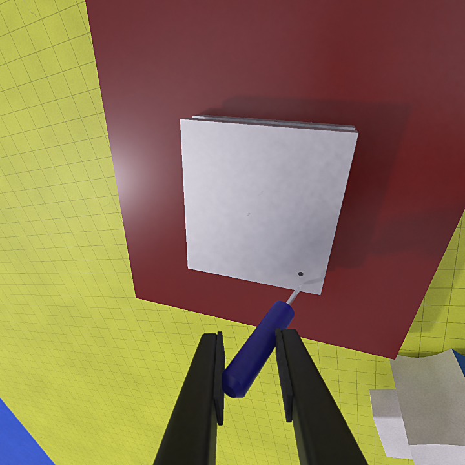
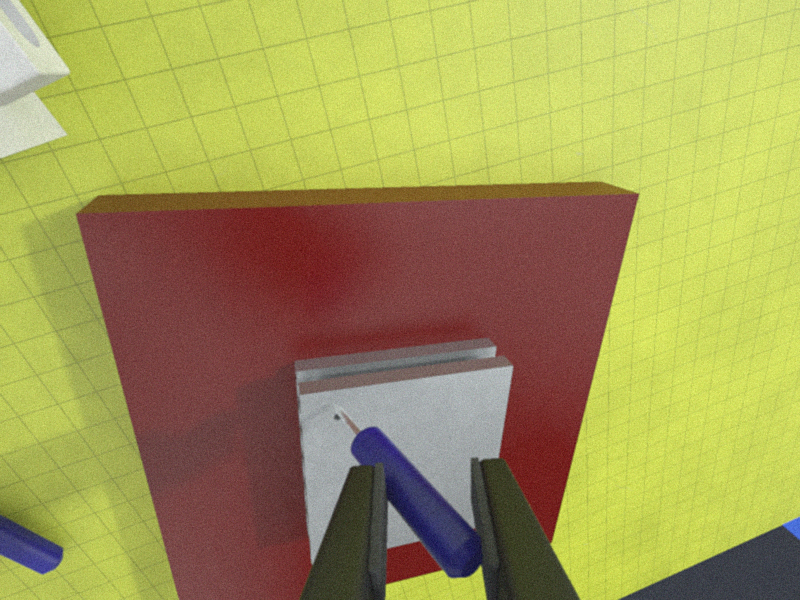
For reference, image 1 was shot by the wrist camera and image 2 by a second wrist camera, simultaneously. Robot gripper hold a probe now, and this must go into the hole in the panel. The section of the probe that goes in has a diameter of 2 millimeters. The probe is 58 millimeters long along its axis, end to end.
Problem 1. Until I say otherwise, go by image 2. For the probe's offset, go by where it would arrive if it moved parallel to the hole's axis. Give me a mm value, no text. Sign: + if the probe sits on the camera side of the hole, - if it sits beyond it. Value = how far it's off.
5.4
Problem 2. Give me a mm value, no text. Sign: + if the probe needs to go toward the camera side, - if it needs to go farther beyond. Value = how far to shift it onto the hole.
-5.4
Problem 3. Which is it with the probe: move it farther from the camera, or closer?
Move it farther from the camera, 5.4 mm.
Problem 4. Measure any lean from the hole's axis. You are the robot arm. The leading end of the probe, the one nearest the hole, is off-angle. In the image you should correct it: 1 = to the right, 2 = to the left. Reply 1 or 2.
1
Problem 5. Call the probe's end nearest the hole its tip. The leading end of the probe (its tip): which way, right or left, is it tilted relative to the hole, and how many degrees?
Left, 17°
